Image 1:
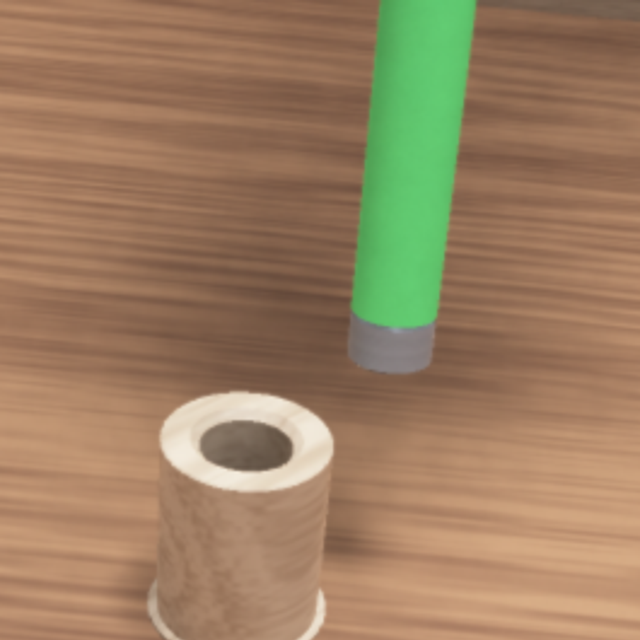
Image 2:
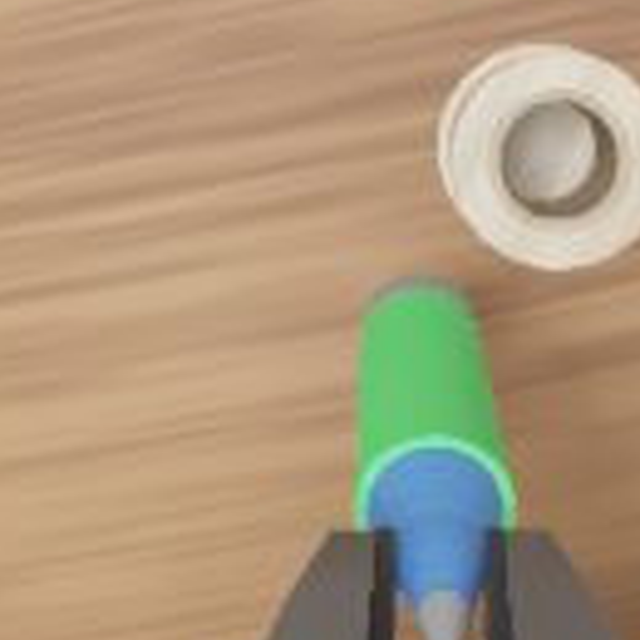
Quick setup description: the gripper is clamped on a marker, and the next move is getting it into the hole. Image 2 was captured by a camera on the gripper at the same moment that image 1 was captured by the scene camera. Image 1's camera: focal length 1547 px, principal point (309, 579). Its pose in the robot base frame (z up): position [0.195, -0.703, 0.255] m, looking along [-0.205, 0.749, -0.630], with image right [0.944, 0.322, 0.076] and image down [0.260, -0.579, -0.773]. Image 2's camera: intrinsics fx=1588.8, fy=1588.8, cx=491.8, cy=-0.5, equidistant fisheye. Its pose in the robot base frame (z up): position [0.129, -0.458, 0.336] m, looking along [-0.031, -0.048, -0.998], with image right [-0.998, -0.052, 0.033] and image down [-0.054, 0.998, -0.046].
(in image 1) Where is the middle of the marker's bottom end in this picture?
(388, 359)

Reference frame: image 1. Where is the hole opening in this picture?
(247, 438)

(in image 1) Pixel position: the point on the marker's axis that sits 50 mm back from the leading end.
(414, 130)

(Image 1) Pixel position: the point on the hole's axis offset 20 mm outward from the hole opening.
(252, 357)

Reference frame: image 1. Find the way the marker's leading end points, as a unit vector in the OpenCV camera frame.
[-0.07, 0.85, 0.53]

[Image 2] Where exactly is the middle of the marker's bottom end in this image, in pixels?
(418, 325)

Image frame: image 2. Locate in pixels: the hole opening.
(560, 161)

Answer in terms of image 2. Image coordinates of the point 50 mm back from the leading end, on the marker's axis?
(427, 429)

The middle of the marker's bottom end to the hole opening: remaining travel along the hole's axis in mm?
10 mm

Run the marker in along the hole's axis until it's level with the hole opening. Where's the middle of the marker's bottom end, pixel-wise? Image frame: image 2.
(419, 316)

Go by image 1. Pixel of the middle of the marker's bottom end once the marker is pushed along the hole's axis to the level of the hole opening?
(383, 400)

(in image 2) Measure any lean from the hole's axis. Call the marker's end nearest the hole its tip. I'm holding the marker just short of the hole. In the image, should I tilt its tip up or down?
Down

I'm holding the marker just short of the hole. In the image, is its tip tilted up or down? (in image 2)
Up

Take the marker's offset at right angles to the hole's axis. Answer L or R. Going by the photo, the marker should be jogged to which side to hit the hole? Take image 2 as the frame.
R

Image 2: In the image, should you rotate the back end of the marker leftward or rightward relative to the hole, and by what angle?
Leftward, 2°

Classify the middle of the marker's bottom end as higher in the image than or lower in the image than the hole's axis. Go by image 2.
lower

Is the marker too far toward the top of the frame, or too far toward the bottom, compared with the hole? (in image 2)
Too far toward the bottom

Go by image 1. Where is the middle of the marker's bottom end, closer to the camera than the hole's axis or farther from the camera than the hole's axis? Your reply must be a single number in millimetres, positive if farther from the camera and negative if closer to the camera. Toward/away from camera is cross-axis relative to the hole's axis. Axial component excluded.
20
